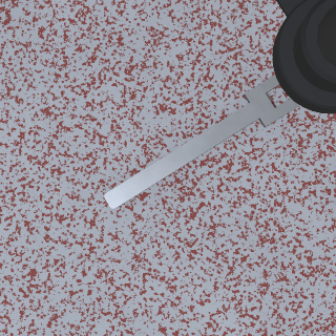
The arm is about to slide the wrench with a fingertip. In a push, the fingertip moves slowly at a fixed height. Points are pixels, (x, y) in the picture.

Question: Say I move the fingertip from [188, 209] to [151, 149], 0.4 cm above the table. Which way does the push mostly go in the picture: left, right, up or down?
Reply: up

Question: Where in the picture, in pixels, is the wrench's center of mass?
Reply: [207, 140]

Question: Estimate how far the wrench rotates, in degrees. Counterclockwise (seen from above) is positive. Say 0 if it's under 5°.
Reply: -21
